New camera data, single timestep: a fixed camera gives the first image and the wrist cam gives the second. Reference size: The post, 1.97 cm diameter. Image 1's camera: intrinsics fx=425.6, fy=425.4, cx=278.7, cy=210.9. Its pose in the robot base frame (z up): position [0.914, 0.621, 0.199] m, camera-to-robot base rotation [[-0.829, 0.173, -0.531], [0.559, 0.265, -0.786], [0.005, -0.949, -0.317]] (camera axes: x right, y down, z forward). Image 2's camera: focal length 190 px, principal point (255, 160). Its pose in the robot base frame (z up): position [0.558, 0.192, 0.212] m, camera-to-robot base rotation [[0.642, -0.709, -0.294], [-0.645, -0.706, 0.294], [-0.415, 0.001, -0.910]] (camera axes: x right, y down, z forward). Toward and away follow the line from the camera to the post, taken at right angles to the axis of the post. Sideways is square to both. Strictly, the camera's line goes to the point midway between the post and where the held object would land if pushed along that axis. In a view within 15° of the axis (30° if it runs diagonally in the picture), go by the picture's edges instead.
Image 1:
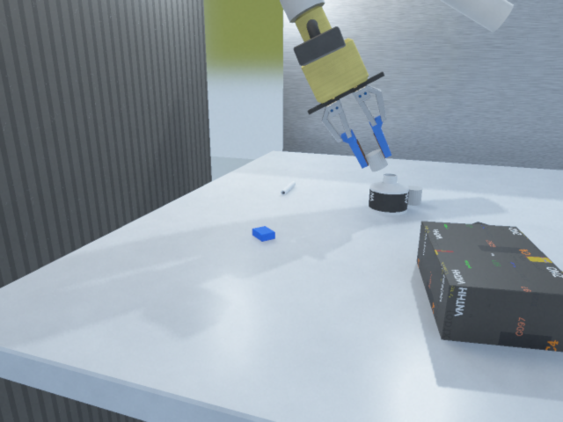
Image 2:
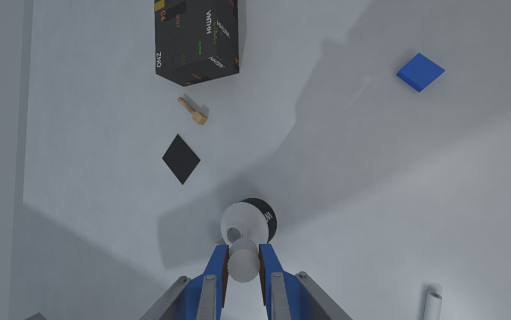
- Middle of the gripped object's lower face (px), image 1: (379, 167)
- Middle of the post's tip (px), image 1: (390, 175)
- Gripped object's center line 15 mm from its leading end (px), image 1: (375, 158)
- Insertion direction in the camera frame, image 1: [0.00, 0.95, 0.32]
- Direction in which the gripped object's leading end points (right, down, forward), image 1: [0.47, 0.85, 0.24]
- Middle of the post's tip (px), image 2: (233, 235)
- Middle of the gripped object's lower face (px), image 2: (243, 252)
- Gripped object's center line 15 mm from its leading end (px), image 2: (243, 259)
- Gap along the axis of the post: 8 mm
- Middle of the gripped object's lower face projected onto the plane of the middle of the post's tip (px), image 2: (247, 248)
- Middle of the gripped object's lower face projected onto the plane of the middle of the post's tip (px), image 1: (379, 173)
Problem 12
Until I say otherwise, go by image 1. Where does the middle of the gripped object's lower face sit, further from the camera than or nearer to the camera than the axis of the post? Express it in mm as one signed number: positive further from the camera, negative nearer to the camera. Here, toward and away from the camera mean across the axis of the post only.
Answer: 8
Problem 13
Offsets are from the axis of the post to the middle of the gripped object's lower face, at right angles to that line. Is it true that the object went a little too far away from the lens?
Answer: Yes
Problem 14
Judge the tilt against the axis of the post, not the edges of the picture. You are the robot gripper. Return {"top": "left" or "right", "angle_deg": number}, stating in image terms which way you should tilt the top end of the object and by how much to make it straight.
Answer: {"top": "right", "angle_deg": 27.8}
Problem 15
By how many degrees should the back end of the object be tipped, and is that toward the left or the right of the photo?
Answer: 27.8°, toward the right.
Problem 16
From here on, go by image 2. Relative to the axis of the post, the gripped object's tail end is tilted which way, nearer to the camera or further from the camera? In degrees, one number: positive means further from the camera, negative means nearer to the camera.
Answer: -23.6
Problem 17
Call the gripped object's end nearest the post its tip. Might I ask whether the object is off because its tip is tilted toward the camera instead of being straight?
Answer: No
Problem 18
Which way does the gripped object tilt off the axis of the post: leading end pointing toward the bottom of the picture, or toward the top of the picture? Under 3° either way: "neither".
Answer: Up
